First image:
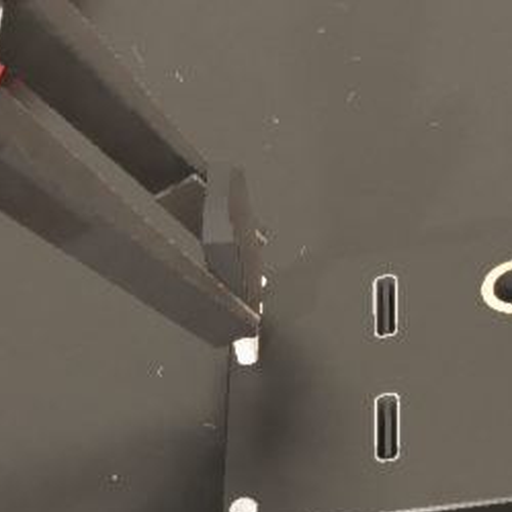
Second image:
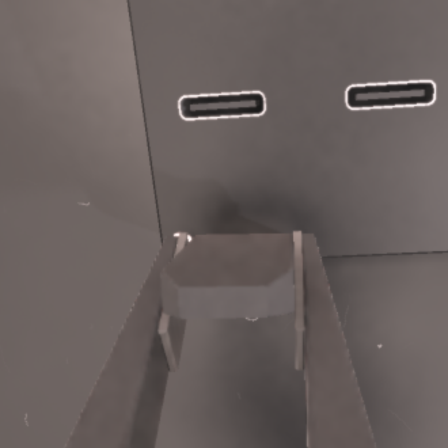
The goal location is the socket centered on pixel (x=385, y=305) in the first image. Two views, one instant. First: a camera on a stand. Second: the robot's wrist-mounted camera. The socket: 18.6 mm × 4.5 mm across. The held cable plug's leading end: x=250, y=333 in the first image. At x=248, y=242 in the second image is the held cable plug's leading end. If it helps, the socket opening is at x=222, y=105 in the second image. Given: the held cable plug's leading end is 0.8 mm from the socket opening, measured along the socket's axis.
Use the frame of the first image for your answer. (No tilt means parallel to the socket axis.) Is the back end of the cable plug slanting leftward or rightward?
It slants rightward.
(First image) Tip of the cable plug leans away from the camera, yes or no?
Yes
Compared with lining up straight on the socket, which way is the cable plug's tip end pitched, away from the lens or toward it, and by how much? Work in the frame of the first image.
Away from the lens, 4°
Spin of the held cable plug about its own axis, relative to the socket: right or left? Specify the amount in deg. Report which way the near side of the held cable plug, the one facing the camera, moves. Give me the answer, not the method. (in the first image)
3° left
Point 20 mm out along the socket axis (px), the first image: x=369, y=242
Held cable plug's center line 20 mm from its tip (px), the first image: x=237, y=274
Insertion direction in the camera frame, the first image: [0.26, 0.61, 0.75]
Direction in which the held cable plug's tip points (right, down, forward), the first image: [0.18, 0.57, 0.80]
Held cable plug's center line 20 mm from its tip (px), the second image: x=240, y=261
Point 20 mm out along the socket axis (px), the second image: x=203, y=110
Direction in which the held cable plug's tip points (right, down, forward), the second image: [0.00, -0.21, 0.98]
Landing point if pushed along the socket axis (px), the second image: x=248, y=241
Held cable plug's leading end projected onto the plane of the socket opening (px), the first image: x=250, y=335
